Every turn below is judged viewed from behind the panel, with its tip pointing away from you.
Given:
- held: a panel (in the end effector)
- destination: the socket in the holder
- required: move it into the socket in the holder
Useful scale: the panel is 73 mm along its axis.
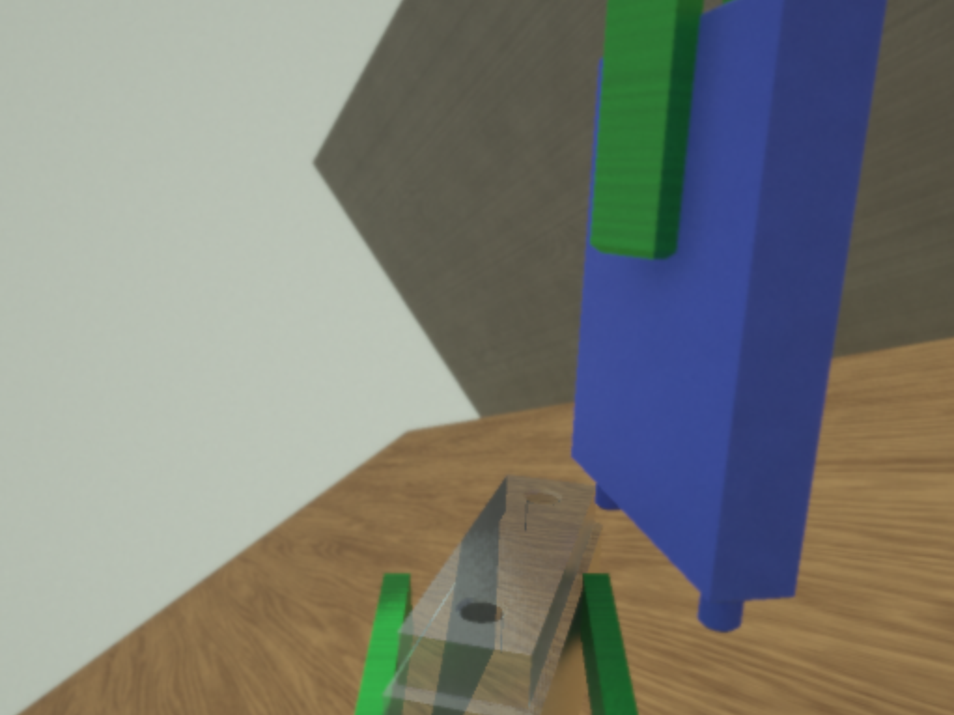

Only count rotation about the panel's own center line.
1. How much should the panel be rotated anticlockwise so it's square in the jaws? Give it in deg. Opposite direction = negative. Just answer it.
22
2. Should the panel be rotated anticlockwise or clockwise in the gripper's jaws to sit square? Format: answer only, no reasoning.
anticlockwise
